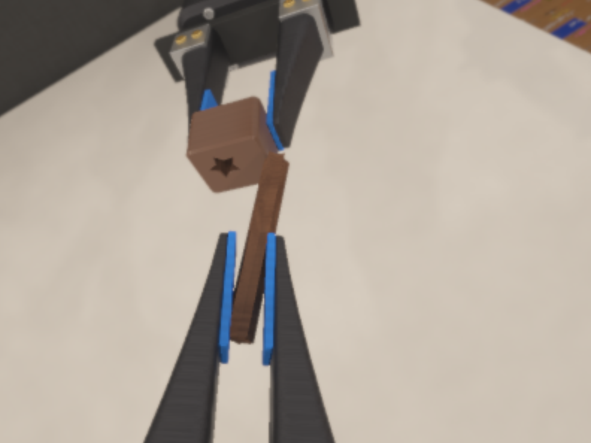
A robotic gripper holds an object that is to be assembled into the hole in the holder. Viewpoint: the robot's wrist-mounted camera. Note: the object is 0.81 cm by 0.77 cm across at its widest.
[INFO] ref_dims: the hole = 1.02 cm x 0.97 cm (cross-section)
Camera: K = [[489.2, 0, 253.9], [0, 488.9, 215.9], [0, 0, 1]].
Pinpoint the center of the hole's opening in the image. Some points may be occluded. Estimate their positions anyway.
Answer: (224, 166)
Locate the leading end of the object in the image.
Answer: (277, 157)
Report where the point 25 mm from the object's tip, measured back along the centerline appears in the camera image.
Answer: (262, 226)
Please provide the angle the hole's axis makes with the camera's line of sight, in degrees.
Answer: 49
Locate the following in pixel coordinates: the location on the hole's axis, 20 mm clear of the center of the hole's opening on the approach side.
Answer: (220, 215)
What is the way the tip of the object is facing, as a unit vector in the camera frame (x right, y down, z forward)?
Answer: [0.19, -0.85, 0.49]
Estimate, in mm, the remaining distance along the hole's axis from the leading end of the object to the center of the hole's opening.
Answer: 4.1 mm
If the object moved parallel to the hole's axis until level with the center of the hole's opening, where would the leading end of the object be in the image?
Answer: (277, 147)
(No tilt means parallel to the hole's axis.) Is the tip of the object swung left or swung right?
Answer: It's swung right.
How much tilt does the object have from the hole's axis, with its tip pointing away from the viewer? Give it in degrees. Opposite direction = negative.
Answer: -6
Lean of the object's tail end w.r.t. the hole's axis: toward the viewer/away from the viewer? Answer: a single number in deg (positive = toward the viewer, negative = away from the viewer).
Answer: -6
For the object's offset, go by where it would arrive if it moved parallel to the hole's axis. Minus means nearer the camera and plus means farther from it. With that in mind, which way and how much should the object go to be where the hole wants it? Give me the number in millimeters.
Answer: +10.4 mm
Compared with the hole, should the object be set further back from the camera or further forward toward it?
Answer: Further back
